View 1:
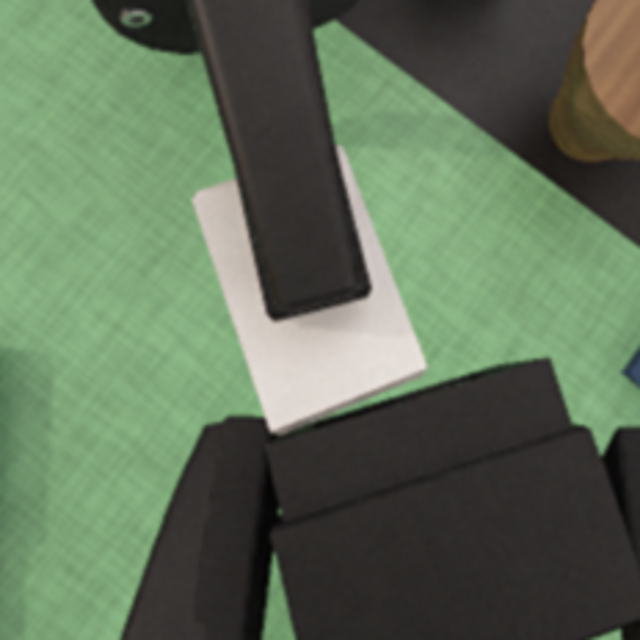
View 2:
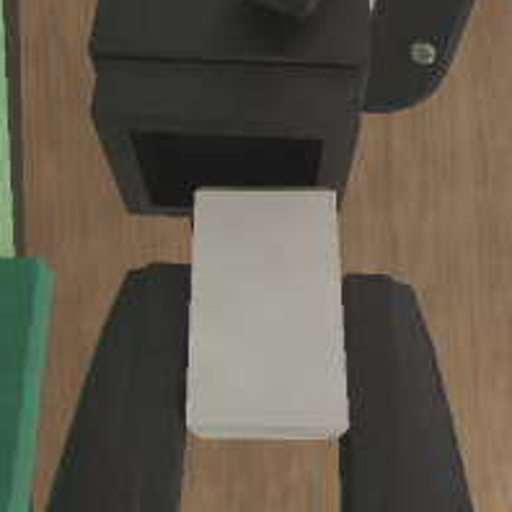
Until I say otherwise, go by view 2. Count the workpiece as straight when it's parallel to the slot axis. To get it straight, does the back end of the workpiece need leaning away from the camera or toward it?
Toward the camera

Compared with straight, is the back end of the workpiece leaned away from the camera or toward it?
Away from the camera

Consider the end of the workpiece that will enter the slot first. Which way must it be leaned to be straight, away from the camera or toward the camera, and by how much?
Away from the camera, 5°

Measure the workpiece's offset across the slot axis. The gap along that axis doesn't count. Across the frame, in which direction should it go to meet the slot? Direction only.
left

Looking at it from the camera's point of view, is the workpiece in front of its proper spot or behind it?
behind

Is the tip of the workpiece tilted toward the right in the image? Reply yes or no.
no

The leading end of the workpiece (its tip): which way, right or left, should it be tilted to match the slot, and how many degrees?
Right, 3°
